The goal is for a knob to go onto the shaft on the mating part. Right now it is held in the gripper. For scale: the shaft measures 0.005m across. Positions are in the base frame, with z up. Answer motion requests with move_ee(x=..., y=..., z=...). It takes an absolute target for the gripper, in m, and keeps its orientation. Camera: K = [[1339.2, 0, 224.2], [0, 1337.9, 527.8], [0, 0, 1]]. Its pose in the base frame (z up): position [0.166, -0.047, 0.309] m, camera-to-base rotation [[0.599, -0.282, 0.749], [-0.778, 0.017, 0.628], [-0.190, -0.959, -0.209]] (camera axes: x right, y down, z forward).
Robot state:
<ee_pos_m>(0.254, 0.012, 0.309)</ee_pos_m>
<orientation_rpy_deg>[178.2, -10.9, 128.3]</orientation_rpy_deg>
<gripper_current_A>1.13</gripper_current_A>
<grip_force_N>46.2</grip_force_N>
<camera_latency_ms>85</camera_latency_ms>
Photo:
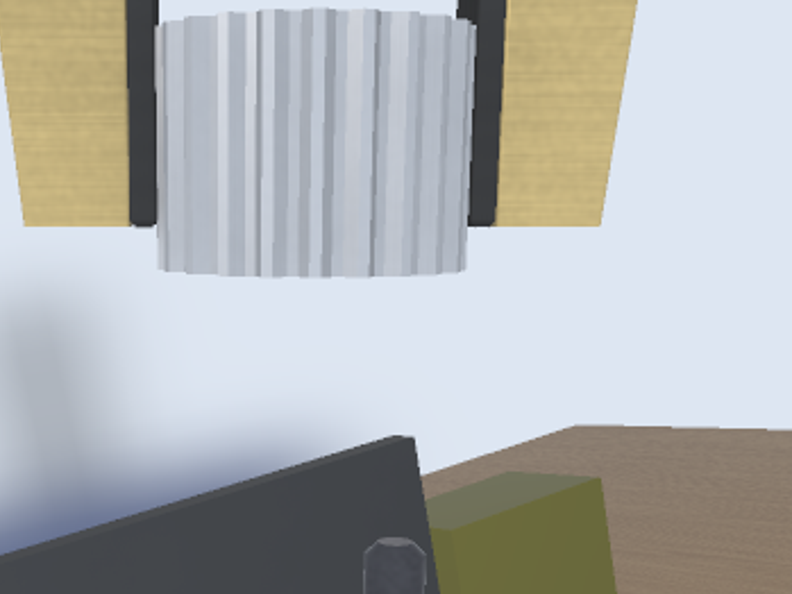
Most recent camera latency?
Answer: 85 ms
